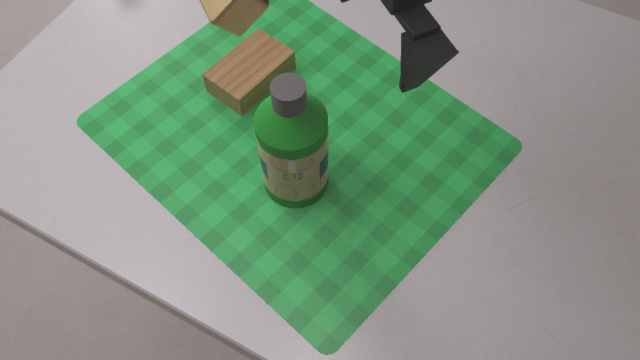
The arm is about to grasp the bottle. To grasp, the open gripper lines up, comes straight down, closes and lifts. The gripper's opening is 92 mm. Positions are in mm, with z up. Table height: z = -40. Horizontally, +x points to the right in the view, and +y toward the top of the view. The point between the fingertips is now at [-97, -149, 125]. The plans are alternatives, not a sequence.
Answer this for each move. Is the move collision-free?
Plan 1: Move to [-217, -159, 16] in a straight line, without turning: No.
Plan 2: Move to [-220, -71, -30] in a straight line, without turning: No.
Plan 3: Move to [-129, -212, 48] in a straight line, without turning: No.
